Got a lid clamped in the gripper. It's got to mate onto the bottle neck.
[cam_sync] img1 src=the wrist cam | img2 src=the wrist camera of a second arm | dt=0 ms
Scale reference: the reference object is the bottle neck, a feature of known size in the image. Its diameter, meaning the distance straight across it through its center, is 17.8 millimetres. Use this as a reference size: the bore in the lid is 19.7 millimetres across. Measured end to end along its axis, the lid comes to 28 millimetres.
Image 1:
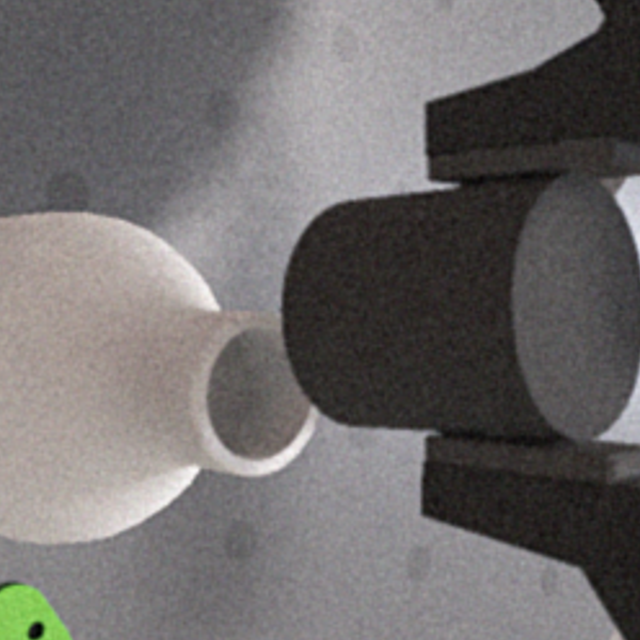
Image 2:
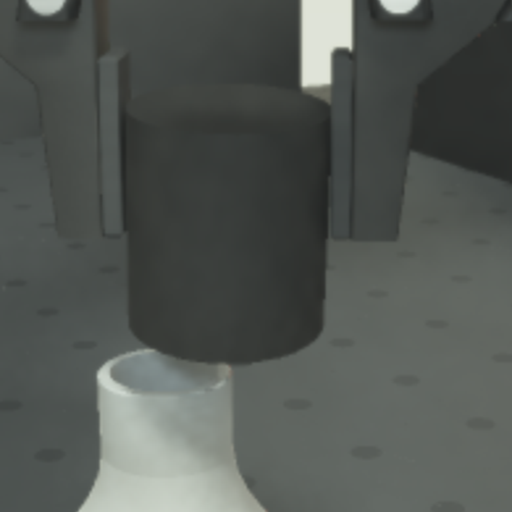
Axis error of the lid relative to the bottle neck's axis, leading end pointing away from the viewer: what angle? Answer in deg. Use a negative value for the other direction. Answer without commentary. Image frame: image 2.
4
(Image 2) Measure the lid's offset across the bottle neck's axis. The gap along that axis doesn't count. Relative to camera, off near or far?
Near
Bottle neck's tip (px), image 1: (262, 393)
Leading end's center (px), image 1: (361, 313)
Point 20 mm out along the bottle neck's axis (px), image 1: (394, 405)
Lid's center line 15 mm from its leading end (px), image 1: (474, 309)
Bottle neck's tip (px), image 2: (164, 370)
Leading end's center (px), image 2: (225, 323)
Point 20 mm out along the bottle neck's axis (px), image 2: (160, 224)
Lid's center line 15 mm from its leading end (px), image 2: (227, 208)
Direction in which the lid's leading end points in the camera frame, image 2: [-0.03, 0.94, 0.34]
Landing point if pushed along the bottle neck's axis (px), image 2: (227, 389)
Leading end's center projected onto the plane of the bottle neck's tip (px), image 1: (305, 312)
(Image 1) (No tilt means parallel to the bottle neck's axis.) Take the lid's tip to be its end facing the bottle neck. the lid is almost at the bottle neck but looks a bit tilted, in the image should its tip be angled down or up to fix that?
its tip should be angled up.
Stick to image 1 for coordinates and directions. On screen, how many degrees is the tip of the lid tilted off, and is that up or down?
2°, down
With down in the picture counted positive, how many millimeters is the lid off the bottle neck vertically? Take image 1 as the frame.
-9 mm
